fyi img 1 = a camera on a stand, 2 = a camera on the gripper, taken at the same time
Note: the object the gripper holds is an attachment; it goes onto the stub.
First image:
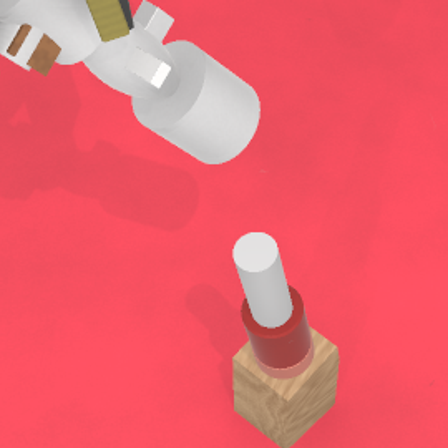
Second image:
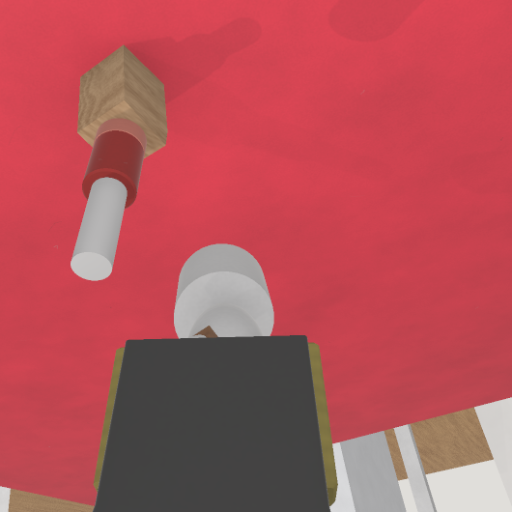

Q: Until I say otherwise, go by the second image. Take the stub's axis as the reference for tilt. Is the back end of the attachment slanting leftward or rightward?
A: It slants leftward.
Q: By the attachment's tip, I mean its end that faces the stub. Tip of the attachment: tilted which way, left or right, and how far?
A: 3° to the right
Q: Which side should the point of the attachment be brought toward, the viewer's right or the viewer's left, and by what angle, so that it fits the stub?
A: The viewer's left, 3°
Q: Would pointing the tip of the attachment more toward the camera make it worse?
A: No
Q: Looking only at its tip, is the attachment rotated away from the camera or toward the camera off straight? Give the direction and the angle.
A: Away from the camera, 28°
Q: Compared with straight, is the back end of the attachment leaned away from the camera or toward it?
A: Toward the camera
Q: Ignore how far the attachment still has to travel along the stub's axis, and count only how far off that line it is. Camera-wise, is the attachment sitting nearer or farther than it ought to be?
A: nearer
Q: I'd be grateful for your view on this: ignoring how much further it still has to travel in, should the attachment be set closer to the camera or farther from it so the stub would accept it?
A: farther
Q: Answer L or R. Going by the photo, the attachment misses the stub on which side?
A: R
